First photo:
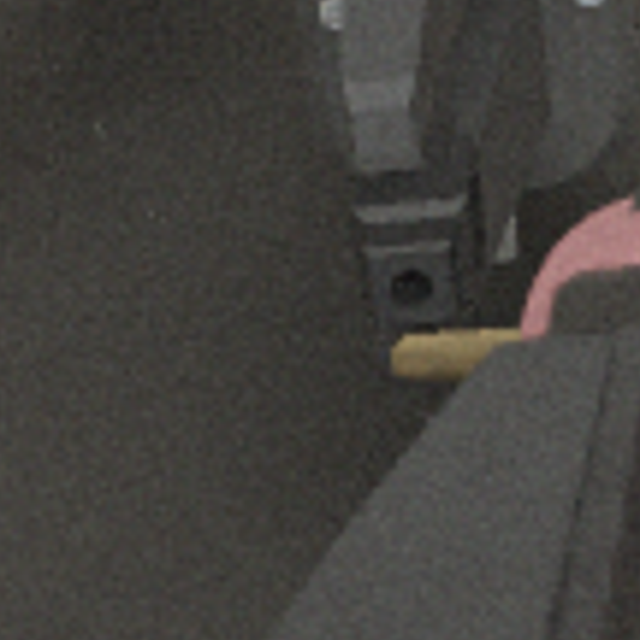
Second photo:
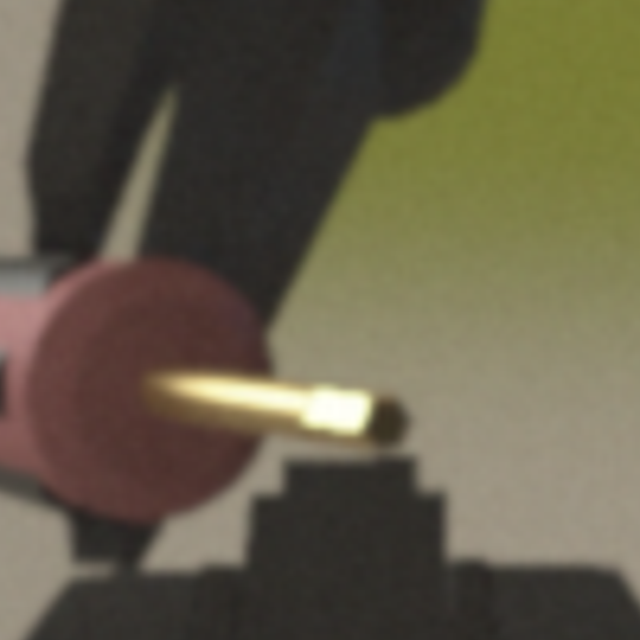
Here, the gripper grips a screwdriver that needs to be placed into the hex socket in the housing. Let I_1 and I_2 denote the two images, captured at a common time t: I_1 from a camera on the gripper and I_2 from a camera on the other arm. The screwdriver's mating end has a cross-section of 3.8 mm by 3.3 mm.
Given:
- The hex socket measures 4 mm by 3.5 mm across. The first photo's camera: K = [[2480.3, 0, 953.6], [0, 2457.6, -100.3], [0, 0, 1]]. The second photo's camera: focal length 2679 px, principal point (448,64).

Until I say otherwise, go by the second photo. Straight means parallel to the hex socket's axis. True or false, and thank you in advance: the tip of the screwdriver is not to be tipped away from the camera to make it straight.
False
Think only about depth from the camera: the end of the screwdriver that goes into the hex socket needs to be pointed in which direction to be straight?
Away from the camera
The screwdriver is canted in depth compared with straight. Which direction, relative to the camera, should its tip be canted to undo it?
Away from the camera
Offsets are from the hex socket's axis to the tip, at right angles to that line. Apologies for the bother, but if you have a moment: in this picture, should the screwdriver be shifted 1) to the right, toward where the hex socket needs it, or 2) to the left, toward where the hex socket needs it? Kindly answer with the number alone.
2
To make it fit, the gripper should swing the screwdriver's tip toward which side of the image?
Left
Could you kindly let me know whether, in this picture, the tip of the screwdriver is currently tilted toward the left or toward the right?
The tip is tilted toward the right.
